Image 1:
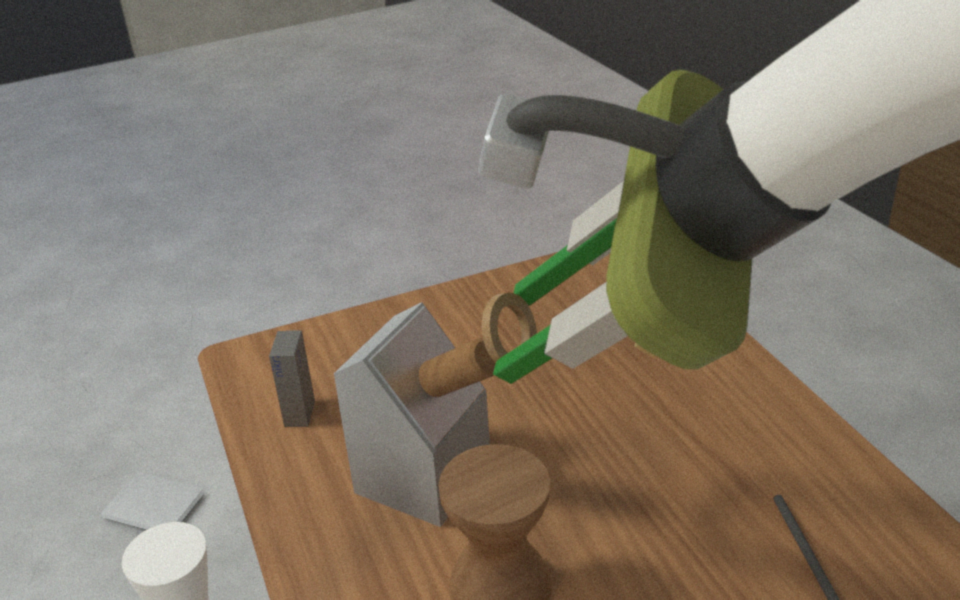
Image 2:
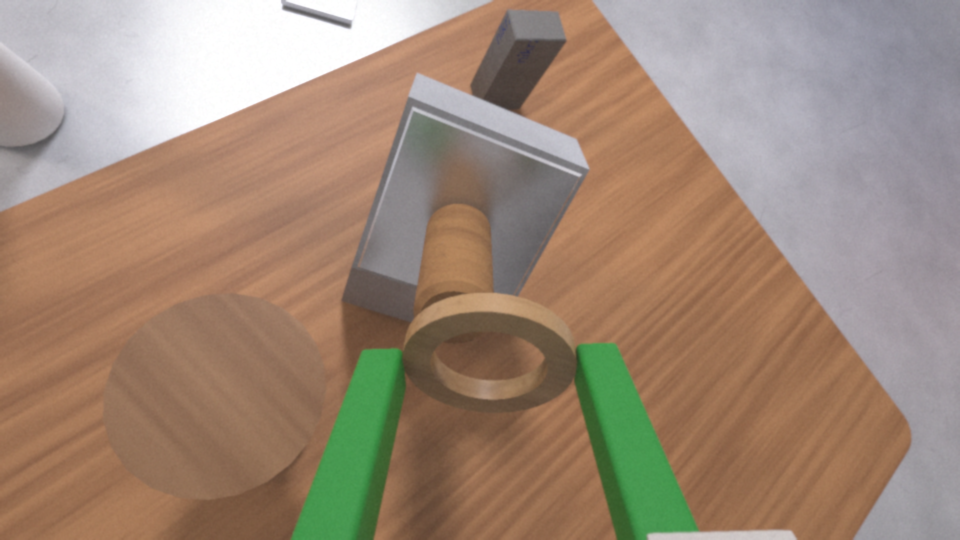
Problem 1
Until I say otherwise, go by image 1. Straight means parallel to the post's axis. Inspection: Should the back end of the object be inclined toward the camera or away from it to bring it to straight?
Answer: The back end should be inclined 4° toward the camera.
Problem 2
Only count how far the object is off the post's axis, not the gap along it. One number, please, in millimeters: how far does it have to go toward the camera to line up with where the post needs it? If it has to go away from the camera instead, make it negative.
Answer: +5.0 mm
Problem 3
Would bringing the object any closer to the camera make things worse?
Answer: No
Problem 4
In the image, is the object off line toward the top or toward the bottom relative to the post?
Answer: Toward the top
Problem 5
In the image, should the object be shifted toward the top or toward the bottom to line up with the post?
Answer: Toward the bottom
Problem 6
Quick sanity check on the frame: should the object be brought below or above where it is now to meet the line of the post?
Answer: Below
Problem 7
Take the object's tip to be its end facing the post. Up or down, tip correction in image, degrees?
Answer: Down 11°
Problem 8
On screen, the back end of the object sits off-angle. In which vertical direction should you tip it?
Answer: Up
